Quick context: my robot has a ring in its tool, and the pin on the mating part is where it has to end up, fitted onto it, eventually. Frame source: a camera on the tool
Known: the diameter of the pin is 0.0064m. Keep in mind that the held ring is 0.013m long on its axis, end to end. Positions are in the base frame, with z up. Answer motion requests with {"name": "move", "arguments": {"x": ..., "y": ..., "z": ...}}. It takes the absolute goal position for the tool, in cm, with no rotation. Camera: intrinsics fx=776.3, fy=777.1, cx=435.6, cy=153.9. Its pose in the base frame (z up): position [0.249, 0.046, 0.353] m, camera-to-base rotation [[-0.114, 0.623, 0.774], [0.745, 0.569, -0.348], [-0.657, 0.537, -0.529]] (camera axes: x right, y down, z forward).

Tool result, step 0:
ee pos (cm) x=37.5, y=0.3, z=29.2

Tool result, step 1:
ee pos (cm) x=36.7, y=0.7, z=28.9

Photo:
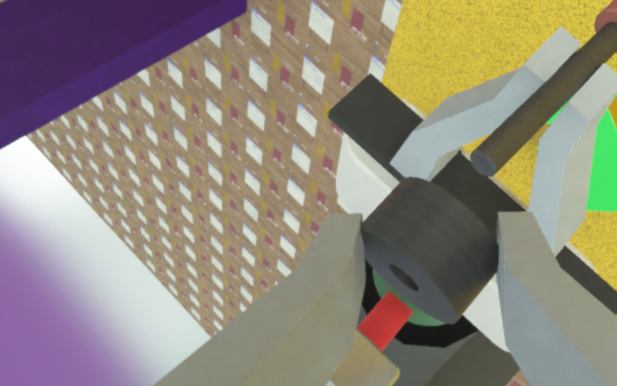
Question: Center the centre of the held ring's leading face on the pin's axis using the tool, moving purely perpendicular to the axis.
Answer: {"name": "move", "arguments": {"x": 36.9, "y": 0.2, "z": 28.9}}
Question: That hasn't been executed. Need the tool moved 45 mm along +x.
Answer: {"name": "move", "arguments": {"x": 41.2, "y": 0.7, "z": 28.9}}
